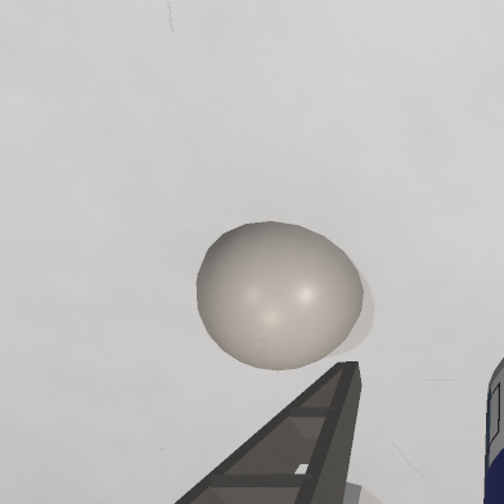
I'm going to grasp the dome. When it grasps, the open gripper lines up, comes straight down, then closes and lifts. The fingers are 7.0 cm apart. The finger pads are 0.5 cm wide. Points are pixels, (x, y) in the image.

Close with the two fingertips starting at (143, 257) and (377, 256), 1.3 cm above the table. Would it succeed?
No.
